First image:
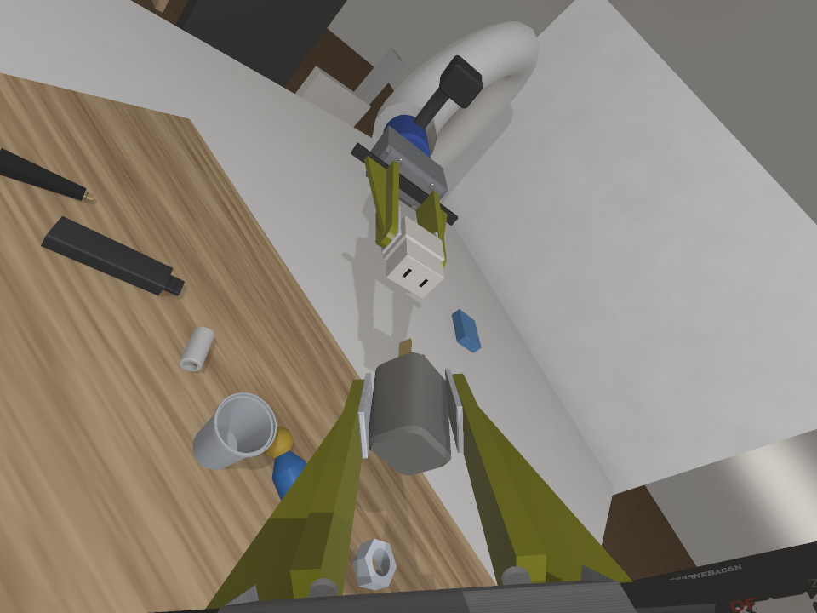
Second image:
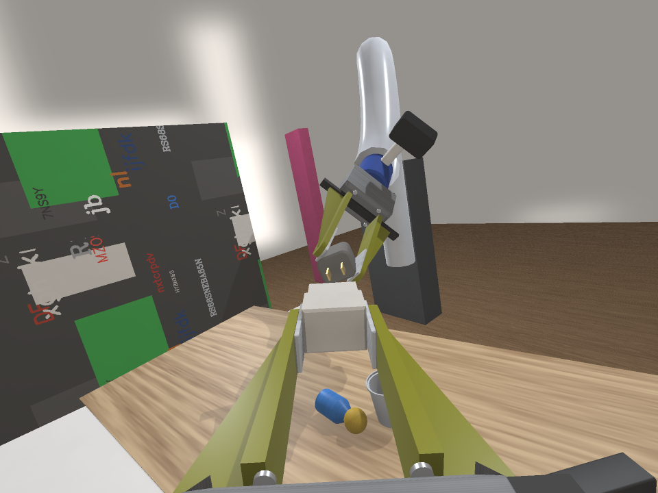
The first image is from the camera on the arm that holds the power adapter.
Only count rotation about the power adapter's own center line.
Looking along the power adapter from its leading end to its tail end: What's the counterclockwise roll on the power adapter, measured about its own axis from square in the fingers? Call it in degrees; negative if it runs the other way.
-30
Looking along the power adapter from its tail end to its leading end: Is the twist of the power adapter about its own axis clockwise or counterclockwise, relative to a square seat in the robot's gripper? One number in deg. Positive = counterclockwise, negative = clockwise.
30
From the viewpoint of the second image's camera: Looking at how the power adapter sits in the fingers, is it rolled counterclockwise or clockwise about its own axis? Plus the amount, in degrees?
30° clockwise
